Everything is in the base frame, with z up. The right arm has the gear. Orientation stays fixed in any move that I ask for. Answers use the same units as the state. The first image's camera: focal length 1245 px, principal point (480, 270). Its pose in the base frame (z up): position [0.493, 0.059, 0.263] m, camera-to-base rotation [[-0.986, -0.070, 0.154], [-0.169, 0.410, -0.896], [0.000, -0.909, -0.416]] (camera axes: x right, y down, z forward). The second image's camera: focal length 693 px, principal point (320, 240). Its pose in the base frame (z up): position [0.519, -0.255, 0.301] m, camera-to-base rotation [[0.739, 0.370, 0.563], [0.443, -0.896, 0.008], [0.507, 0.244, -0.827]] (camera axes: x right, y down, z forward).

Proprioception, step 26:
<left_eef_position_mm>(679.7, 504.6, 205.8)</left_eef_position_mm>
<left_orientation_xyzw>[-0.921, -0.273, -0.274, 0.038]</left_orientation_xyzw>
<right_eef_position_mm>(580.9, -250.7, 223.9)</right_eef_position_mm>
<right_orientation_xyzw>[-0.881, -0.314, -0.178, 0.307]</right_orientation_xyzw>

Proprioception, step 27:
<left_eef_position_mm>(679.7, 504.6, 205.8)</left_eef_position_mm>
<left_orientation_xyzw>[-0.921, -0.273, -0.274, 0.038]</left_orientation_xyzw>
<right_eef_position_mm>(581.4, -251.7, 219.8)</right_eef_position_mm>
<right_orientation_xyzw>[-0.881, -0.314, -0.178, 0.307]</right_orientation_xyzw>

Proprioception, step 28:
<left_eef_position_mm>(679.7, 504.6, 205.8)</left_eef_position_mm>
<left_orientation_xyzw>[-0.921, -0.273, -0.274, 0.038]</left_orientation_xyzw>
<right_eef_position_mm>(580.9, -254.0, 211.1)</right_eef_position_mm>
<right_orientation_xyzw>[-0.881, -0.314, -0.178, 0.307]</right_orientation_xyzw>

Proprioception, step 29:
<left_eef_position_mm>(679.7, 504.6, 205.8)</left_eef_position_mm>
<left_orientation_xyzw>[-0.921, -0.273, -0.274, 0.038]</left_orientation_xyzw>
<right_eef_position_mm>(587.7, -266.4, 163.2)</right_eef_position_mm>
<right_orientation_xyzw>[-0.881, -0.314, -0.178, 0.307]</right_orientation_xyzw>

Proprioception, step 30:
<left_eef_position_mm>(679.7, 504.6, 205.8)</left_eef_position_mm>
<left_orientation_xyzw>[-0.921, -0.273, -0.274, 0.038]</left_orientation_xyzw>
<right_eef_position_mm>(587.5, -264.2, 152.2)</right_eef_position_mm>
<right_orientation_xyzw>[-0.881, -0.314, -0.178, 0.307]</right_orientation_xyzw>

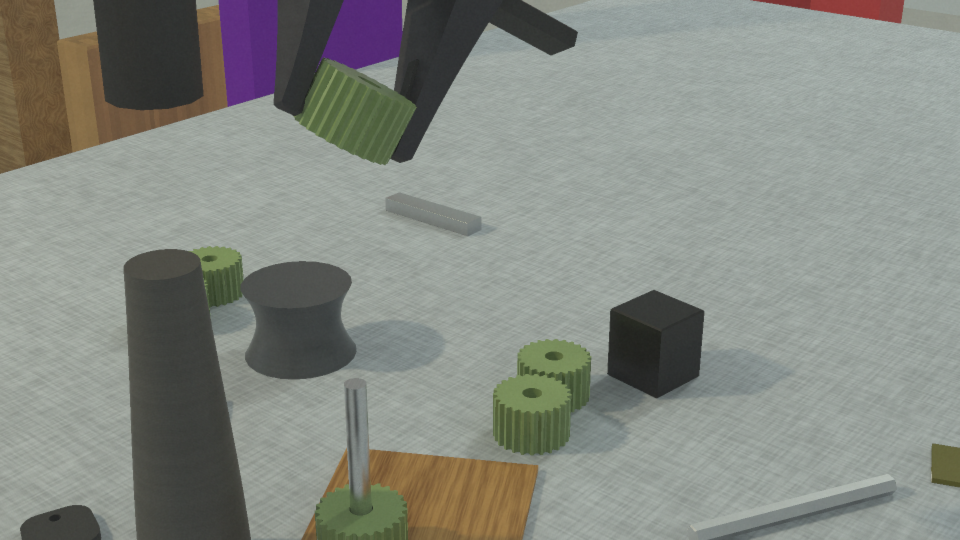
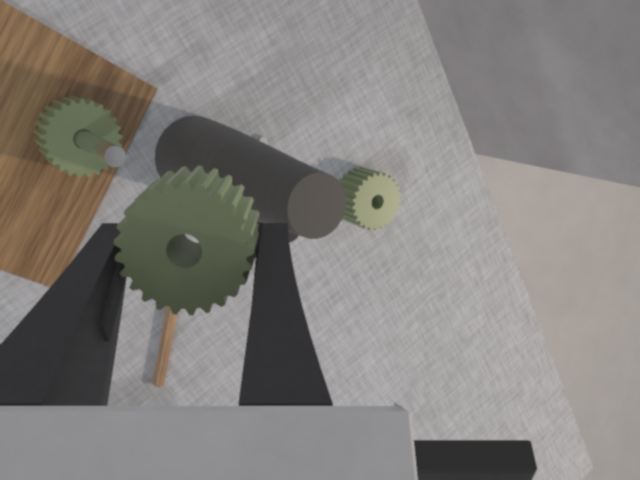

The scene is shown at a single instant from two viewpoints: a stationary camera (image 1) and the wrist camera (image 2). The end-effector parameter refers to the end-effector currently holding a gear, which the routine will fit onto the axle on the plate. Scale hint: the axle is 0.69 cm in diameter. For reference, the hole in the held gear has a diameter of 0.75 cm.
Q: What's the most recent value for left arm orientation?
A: [-0.921, -0.273, -0.274, 0.038]
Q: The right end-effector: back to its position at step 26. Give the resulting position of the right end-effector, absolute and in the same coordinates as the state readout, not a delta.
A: (580.9, -250.7, 223.9)
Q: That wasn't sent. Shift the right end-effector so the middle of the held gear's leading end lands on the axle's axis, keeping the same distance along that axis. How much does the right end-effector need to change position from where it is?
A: (-2.3, 5.3, 0.0)
